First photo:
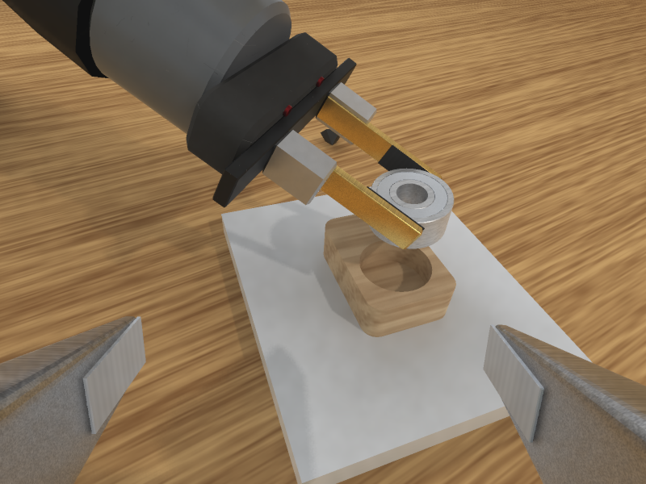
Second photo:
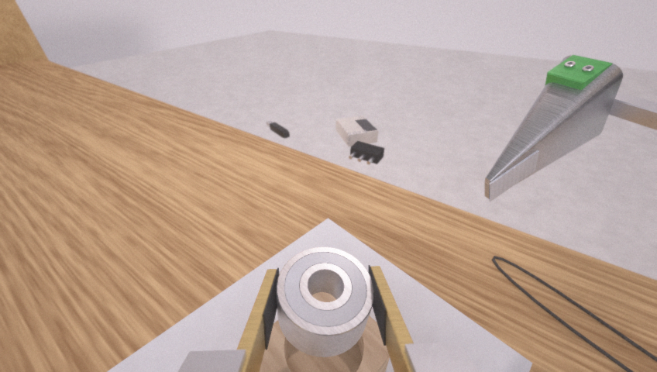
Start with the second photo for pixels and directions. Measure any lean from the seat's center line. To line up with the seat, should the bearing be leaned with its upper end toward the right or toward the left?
Its upper end should be leaned toward the left.
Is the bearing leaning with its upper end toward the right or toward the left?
Its upper end is leaning toward the right.
